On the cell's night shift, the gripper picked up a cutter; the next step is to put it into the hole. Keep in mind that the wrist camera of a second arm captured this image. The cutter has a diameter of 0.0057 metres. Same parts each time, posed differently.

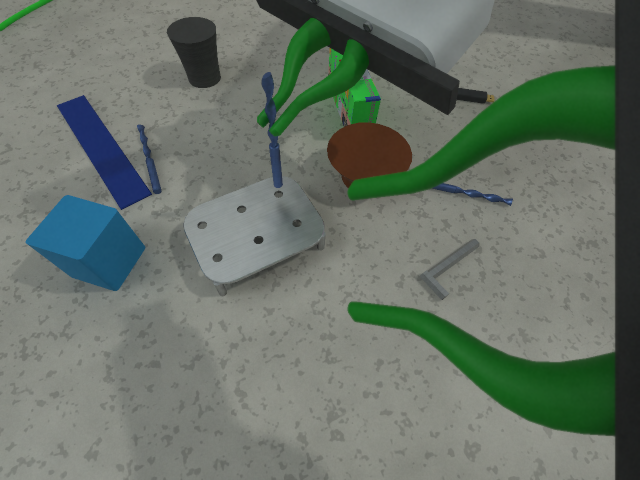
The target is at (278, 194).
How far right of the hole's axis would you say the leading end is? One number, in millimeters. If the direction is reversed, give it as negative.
0

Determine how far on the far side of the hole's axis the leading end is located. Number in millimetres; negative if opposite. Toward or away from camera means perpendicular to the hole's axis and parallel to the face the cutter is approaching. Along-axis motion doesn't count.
-4

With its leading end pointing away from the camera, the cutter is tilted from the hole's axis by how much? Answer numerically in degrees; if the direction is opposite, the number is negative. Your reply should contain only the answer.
0
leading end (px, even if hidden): (278, 185)
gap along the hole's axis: 14 mm

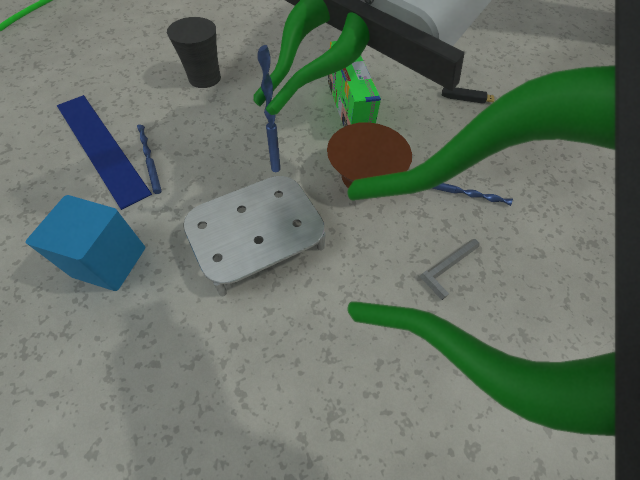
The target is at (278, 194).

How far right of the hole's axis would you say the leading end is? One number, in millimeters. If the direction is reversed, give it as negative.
0

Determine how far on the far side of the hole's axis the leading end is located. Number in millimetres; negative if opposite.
0

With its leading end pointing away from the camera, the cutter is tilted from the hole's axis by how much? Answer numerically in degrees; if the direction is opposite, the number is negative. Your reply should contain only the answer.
0
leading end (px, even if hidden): (275, 169)
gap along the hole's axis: 24 mm

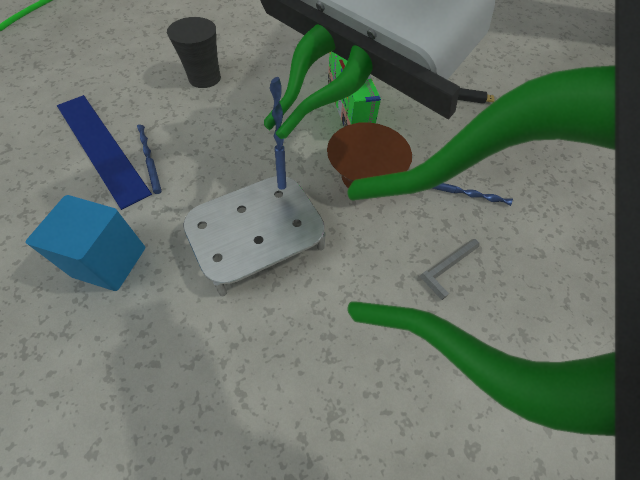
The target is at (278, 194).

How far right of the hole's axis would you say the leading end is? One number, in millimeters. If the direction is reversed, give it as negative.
3

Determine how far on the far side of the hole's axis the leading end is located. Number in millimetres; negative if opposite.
-1

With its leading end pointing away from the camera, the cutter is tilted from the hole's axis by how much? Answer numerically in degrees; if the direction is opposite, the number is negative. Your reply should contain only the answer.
-1
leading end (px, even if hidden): (282, 186)
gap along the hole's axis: 9 mm

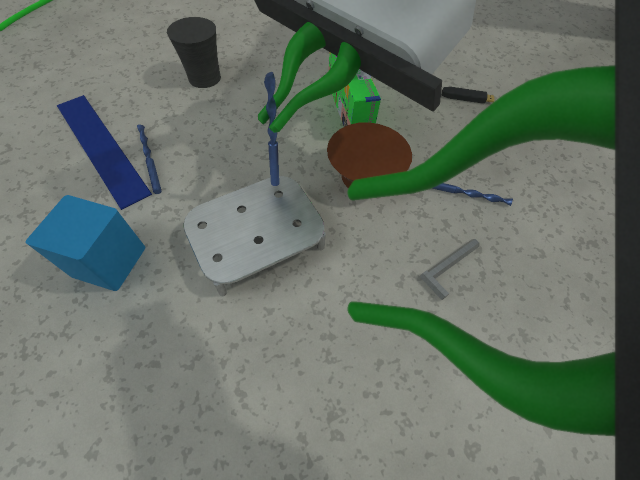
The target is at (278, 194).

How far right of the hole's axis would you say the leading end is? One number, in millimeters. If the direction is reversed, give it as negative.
-2

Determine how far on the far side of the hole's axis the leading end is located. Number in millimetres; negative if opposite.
6

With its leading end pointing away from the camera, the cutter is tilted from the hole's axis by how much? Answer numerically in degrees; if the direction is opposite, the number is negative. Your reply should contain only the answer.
-5
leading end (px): (275, 183)
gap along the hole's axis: 4 mm

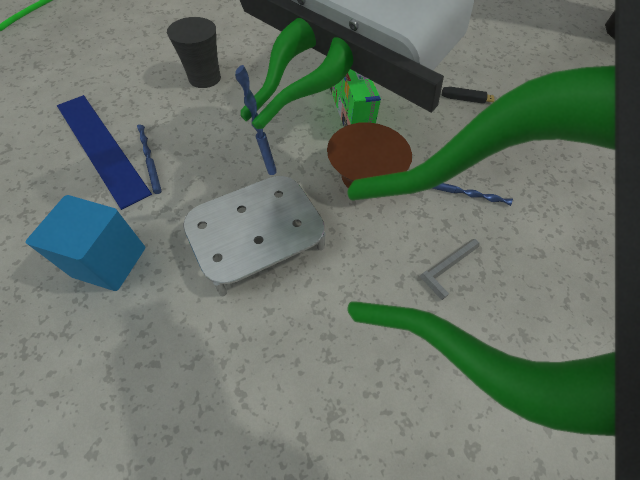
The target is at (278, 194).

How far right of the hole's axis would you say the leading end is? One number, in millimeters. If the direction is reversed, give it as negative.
-2

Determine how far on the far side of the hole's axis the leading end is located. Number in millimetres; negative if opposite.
2

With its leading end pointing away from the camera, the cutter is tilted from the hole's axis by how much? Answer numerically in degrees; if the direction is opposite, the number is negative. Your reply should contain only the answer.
6
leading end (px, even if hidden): (272, 171)
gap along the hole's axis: 20 mm

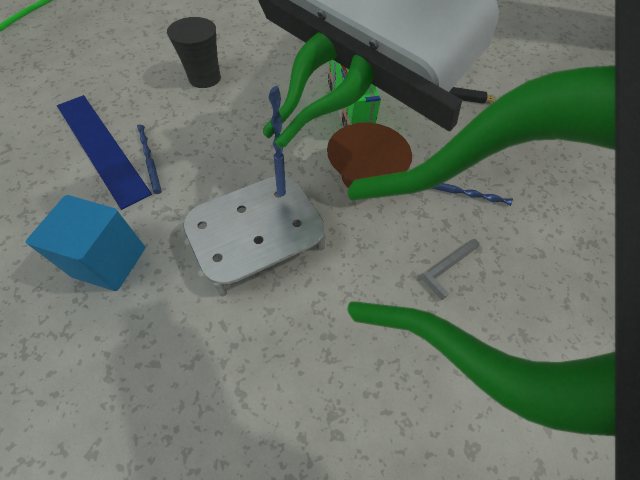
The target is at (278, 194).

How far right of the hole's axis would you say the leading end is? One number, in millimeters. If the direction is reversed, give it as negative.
2

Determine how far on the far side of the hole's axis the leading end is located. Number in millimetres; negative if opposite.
-6

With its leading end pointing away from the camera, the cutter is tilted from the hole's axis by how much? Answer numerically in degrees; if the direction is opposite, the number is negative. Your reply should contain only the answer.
0
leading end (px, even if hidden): (281, 193)
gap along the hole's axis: 8 mm

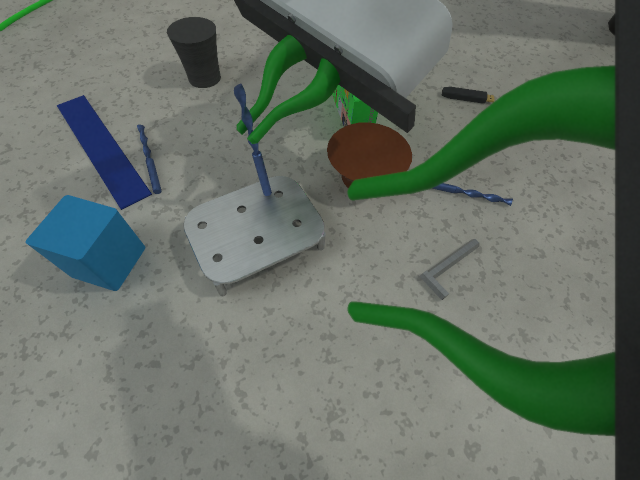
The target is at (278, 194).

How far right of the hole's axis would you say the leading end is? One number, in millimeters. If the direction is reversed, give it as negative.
-7

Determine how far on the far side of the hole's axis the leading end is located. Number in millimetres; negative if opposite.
1

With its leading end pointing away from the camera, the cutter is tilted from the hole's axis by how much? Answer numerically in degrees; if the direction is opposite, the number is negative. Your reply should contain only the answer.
-7
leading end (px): (267, 193)
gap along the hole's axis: 1 mm

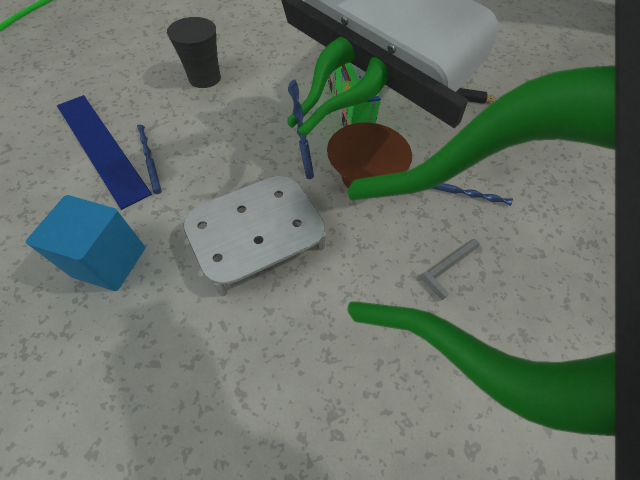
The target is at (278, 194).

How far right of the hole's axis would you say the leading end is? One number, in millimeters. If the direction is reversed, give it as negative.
22

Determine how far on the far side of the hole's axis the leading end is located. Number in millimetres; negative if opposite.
14

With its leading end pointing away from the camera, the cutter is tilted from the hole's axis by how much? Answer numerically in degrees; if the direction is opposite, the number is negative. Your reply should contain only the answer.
3
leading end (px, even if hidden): (310, 176)
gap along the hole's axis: 0 mm
